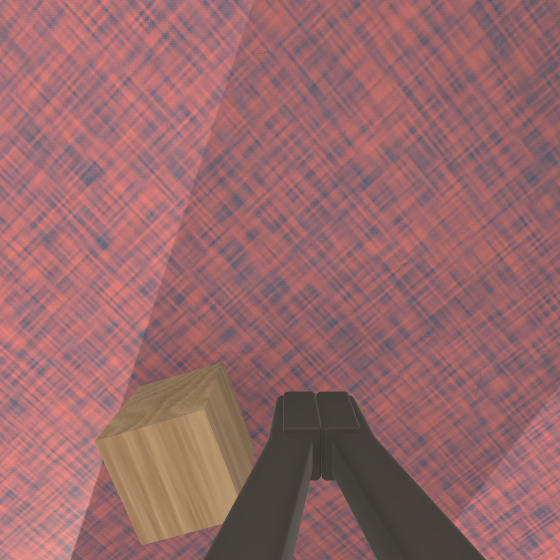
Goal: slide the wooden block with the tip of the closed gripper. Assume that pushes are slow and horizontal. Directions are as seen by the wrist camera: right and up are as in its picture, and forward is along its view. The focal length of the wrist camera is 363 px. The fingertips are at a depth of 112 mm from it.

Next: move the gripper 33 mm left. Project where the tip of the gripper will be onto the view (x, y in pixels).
[207, 413]

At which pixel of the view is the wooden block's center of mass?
[186, 444]

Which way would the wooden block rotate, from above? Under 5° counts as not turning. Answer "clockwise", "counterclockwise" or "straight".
counterclockwise
